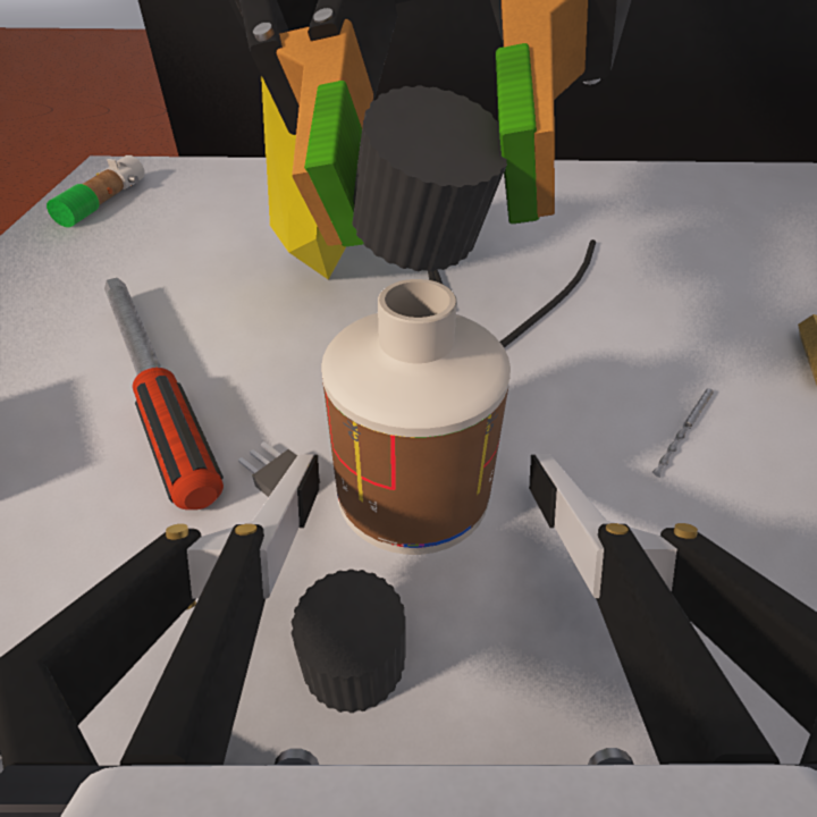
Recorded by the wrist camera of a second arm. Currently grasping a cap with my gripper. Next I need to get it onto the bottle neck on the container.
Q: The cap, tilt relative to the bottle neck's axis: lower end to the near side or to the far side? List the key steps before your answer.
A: If it were straight, the cap would be seen about 65° from end-on
It's seen about 48° from end-on
Its rear end leans 65 - 48 = 17° to the near side, so its lower end points to the far side
Answer: far side
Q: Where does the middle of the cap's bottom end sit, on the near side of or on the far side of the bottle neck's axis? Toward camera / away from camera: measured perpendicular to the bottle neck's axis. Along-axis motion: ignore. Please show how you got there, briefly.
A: Lower end at (415, 222), bottle neck at (417, 299)
Gap along the axis ≈ 23.2 mm
Pushed straight on, it lands at (413, 311)
Its miss has a component of 12.1 px to the near side
Scale that way ≈ 2.2 px/mm
Offset = 12.1 / 2.2 = 5.5 mm
Answer: near side
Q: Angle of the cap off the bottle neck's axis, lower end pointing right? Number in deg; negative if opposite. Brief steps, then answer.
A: Lower end at (415, 222)
20 mm back along its center line: (435, 143)
If it were straight, that would be at (416, 125)
The difference has a component of 19.1 px right
At about 5.16 px/mm, that's 19.1 / 5.16 = 3.7 mm
Its rear end leans asin(3.7 / 20) = 11° that way, so its lower end points left
Answer: -11
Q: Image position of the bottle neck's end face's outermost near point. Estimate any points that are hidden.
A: (417, 320)
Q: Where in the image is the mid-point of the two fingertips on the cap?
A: (426, 195)
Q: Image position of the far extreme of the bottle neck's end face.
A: (417, 279)
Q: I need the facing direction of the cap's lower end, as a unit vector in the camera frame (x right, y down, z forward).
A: [-0.19, 0.47, 0.86]
